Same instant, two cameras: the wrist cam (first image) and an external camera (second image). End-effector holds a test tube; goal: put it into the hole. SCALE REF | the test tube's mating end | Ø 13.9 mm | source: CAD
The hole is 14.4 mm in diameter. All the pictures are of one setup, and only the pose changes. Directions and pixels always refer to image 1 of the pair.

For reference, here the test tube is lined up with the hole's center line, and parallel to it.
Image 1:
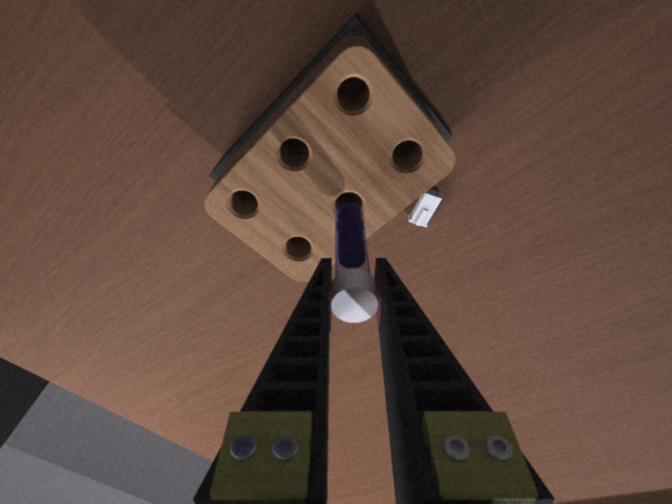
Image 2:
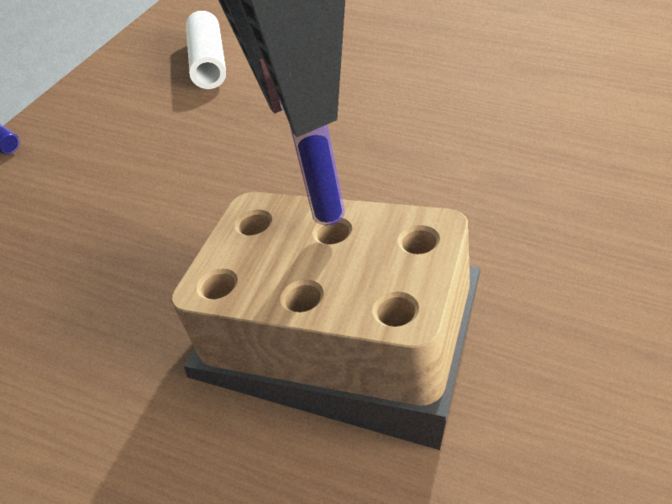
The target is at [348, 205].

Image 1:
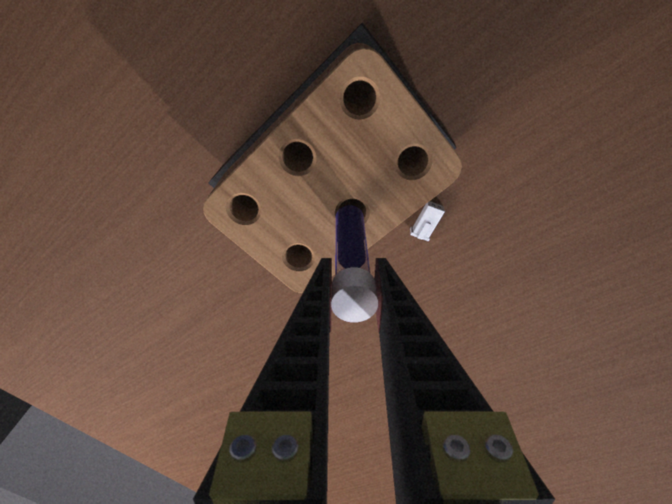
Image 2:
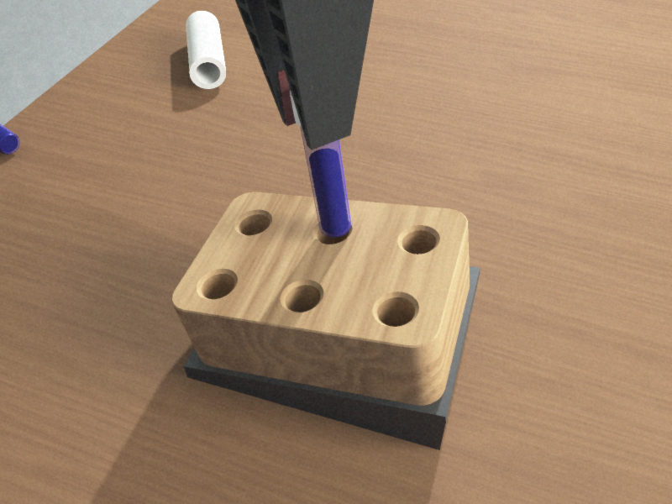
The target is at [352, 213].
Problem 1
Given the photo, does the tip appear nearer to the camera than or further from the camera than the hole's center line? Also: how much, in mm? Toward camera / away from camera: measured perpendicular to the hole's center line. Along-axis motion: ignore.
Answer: 1.1 mm further
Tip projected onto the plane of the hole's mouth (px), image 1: [349, 215]
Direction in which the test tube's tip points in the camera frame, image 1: [0.00, -0.54, 0.84]

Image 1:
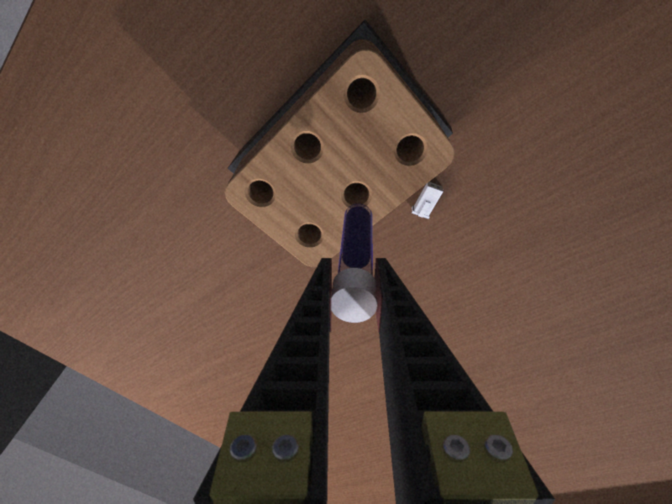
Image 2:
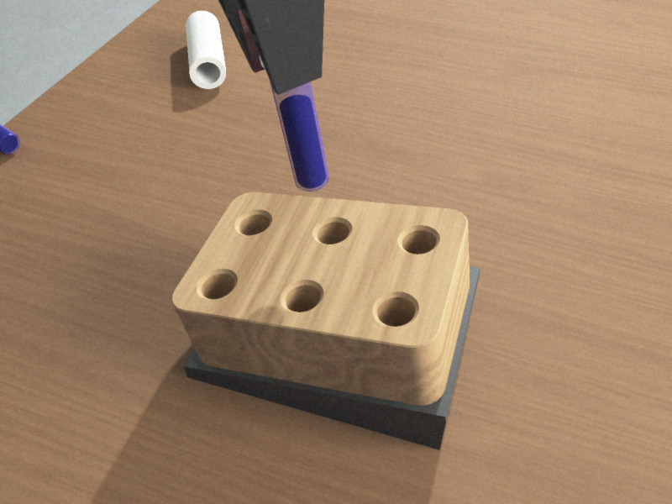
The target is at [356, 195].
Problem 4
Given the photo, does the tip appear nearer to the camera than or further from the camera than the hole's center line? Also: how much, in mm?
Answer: 3.6 mm nearer
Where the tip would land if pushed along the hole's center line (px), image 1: [356, 189]
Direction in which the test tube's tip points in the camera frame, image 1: [0.07, -0.56, 0.83]

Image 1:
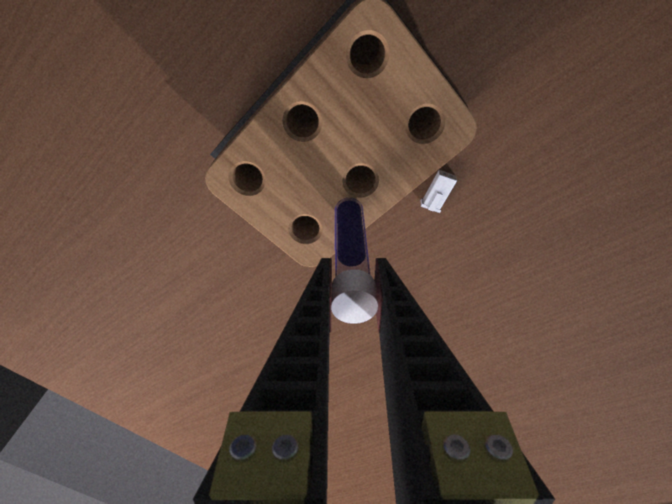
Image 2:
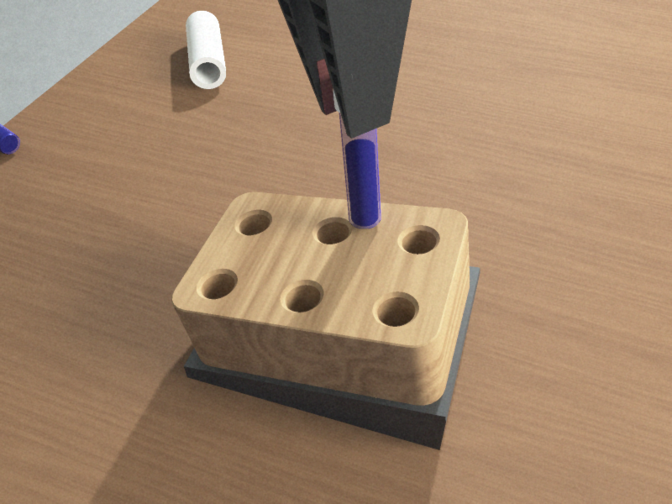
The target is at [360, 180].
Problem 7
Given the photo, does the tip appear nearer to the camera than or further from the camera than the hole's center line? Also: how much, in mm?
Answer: 13.0 mm further
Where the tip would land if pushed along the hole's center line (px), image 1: [348, 206]
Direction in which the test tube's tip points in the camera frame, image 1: [0.00, -0.61, 0.79]

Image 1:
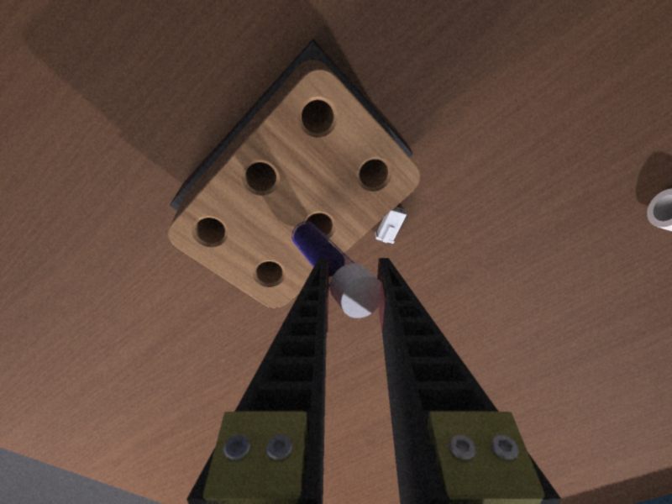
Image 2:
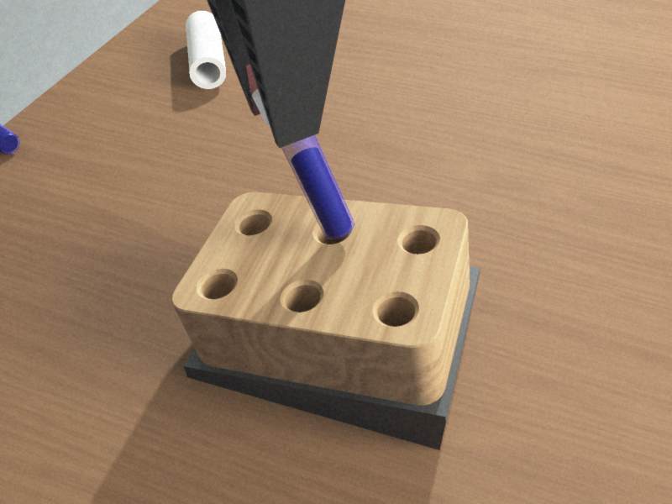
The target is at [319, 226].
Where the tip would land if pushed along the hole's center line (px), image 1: [303, 228]
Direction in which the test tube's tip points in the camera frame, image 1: [-0.38, -0.38, 0.85]
